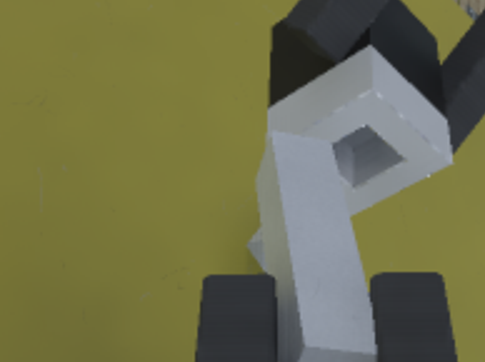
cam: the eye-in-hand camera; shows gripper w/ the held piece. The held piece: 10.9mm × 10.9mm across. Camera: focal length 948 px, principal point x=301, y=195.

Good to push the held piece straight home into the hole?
Not yet. Tilt the held piece's rear end 7° left and 12° away from the camera, pivoting on its leading end. Turn it 33° clockwise, as seen from its rear end. Shift the held piece 12 mm right and 11 mm away from the camera. Then guide it straight in.
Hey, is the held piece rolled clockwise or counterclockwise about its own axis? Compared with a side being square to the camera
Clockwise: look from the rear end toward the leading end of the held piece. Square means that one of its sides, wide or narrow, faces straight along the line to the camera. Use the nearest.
Clockwise
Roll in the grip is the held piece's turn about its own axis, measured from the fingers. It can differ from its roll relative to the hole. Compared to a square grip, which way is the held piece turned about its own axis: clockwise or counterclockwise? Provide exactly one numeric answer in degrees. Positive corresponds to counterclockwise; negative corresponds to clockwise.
-16
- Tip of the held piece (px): x=292, y=161
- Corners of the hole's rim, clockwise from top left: x=314, y=155, x=366, y=126, x=405, y=161, x=354, y=188
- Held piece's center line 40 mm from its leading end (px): x=321, y=319
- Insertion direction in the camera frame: [0.01, -0.75, 0.66]
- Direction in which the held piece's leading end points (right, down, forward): [-0.11, -0.60, 0.80]
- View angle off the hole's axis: 47°
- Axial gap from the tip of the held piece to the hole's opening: 11 mm
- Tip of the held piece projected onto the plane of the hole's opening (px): x=293, y=119
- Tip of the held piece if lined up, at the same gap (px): x=362, y=200
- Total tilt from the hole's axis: 14°
